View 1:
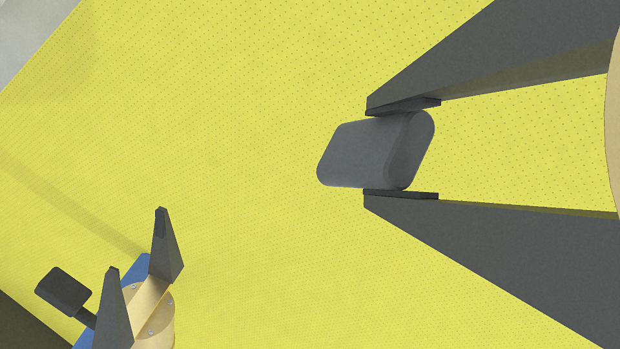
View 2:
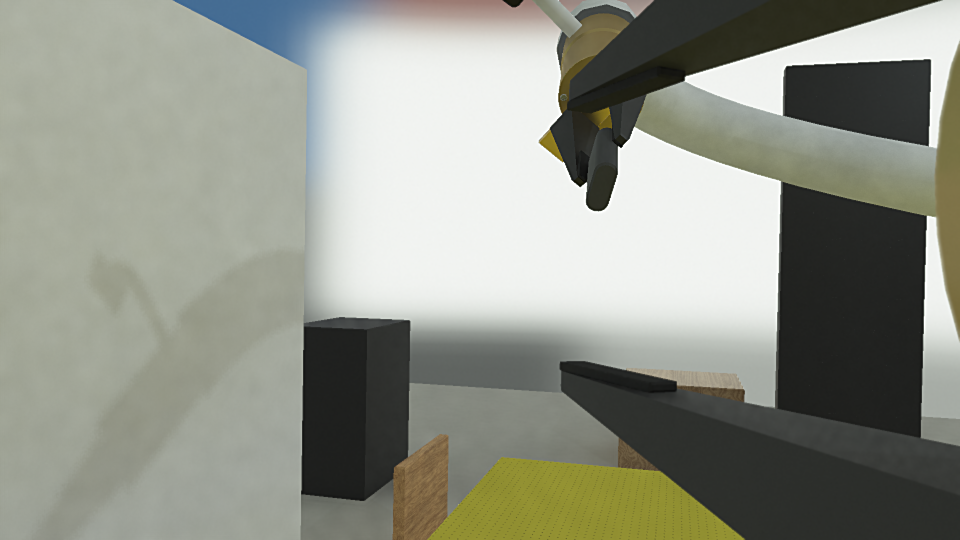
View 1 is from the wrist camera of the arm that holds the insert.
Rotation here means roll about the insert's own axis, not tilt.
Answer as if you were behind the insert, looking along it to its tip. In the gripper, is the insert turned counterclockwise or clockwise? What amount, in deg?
Clockwise, 28°
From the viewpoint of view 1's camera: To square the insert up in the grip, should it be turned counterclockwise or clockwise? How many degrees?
Counterclockwise, 28°
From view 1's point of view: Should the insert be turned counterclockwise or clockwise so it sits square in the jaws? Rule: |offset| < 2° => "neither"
Counterclockwise
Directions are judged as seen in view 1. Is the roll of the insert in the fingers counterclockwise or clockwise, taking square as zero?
Clockwise
